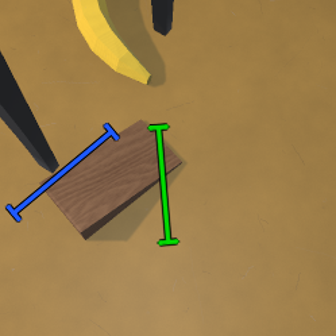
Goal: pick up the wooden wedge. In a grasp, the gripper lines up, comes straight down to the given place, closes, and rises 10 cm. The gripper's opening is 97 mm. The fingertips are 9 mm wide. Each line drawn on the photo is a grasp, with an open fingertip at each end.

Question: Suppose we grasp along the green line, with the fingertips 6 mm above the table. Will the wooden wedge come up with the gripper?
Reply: No.
